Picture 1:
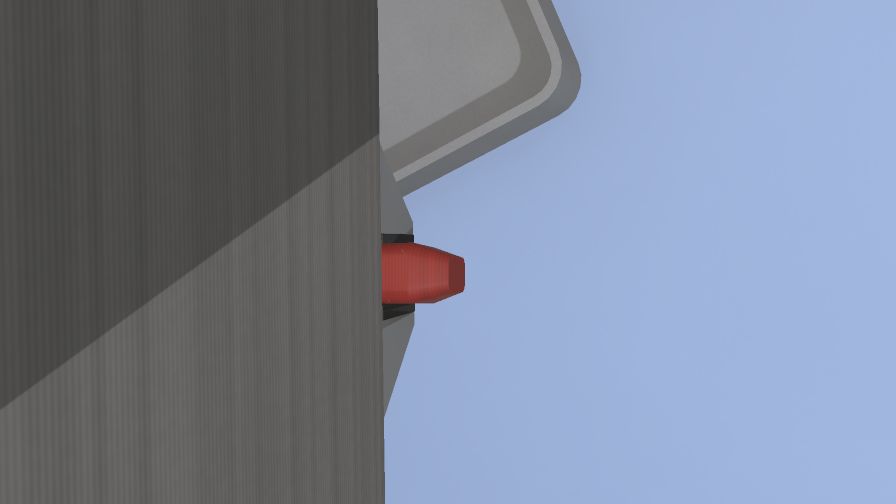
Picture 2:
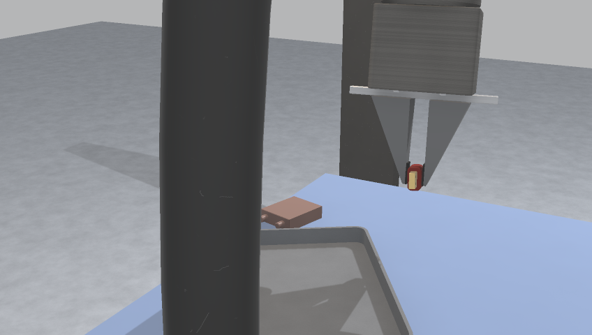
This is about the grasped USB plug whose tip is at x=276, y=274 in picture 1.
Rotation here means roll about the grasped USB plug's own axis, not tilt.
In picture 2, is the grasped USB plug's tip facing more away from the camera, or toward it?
toward
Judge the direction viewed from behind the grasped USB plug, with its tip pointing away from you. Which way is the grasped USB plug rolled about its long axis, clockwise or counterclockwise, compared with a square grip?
clockwise
